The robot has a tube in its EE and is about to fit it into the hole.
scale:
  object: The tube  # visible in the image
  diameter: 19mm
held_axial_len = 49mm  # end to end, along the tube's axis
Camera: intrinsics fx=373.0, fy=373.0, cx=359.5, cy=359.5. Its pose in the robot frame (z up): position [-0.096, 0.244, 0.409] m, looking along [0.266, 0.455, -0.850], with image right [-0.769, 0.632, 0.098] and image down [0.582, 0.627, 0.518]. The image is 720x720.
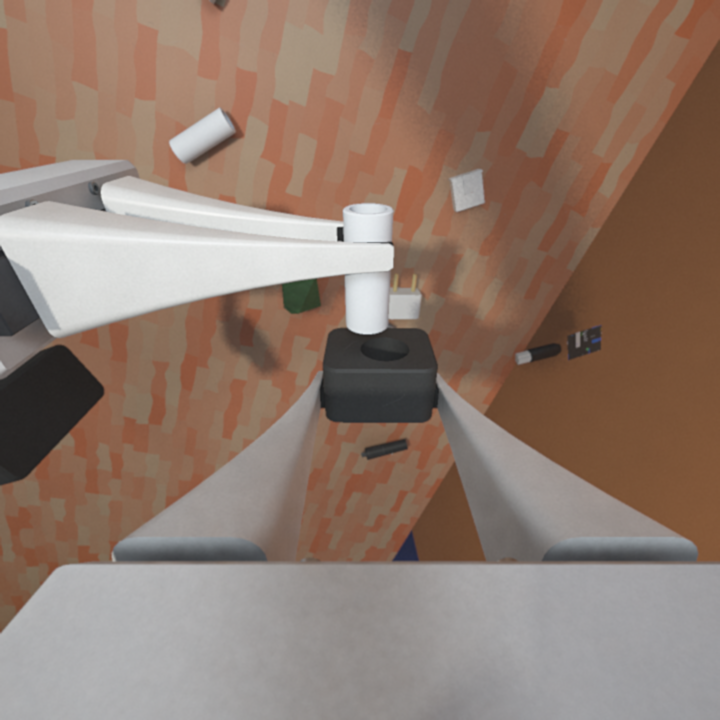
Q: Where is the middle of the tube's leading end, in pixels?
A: (367, 323)
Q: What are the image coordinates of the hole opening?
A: (384, 348)
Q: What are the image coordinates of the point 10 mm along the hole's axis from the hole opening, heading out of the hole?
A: (385, 328)
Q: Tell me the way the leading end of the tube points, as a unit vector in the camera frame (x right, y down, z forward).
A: [0.00, 0.82, 0.57]
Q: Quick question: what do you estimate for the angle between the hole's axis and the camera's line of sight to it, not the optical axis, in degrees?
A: 61 degrees
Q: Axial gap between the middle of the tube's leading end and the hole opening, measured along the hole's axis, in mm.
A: 7.8 mm
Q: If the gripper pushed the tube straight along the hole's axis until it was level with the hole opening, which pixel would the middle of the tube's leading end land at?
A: (367, 338)
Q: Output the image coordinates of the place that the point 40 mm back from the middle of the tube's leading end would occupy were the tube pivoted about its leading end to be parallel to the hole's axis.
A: (368, 231)
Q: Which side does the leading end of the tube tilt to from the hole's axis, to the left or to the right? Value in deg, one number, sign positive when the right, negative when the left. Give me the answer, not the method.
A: 0
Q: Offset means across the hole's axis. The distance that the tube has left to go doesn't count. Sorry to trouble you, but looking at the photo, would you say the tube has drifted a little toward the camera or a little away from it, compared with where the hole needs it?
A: away
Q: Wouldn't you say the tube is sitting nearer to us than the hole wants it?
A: No
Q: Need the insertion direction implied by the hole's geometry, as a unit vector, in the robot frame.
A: [0.63, 0.77, 0.01]
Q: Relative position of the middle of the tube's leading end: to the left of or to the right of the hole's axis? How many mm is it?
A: left, 8.1 mm
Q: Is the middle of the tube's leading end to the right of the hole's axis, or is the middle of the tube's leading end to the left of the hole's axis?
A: left
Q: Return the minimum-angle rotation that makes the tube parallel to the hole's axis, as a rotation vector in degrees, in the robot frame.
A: [3, -2, -1]
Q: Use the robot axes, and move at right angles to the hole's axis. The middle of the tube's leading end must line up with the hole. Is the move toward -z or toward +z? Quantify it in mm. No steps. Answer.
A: +z, 10.4 mm
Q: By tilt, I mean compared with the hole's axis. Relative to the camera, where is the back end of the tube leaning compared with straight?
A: Toward the camera
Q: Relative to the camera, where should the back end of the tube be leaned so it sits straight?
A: Away from the camera
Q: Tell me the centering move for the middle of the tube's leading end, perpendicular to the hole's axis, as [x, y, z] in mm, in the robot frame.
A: [-5.2, 4.1, 10.4]
